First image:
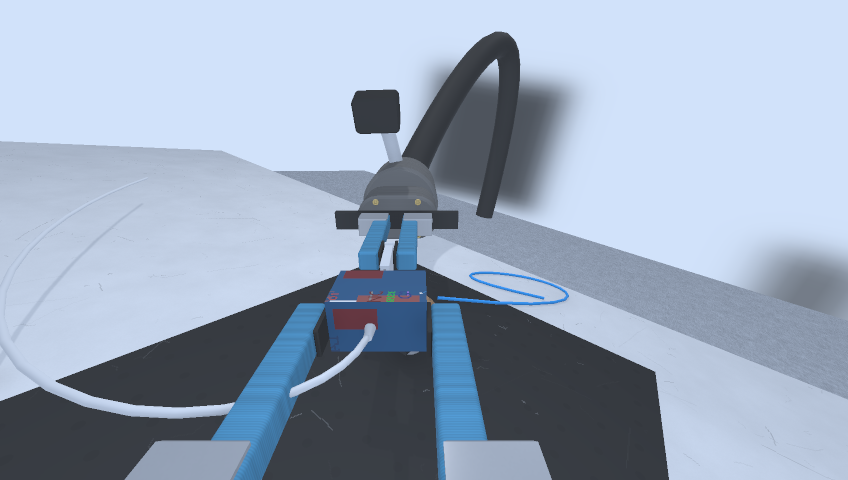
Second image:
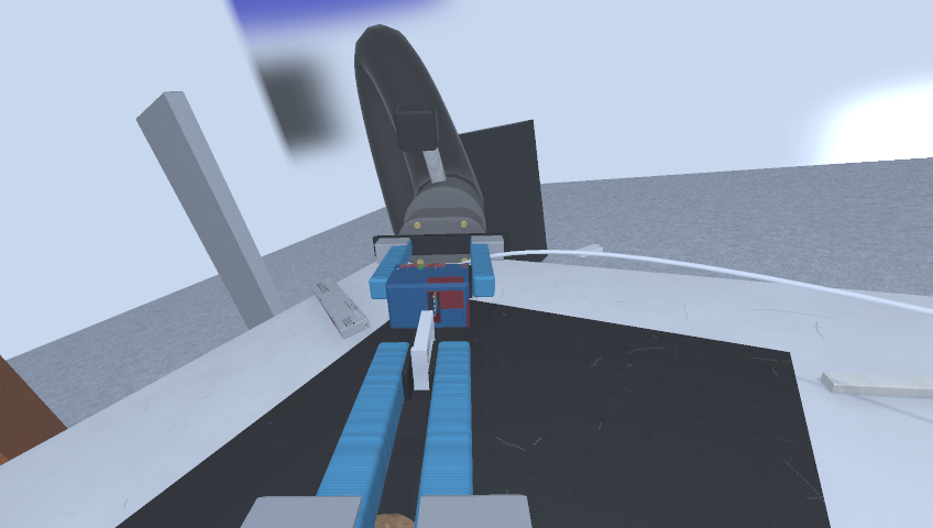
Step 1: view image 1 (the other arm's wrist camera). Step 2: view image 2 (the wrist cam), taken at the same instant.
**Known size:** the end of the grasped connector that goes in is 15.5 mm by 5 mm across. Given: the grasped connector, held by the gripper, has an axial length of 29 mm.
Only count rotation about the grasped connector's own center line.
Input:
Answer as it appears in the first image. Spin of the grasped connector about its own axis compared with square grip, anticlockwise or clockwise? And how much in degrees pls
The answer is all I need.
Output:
0°
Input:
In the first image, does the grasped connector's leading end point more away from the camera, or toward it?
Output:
Toward
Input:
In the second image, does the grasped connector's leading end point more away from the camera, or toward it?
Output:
Away
